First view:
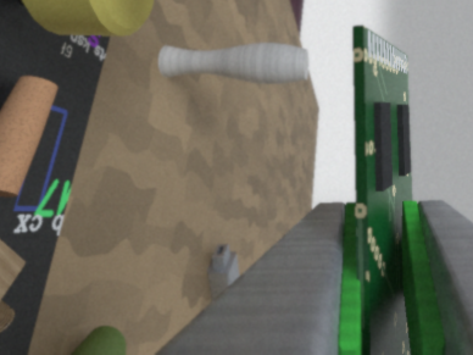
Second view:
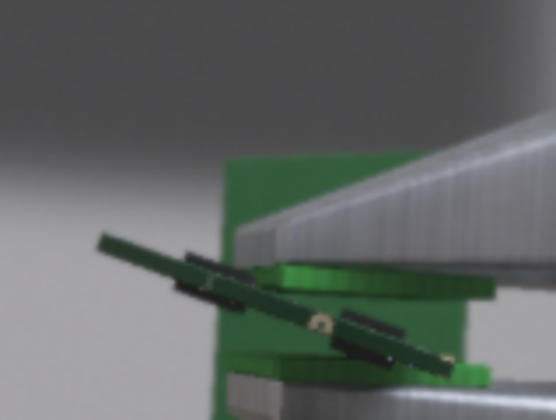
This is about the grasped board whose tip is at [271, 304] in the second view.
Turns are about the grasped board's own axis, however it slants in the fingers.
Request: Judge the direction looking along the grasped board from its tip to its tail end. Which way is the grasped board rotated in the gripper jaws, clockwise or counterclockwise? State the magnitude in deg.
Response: 17 deg clockwise
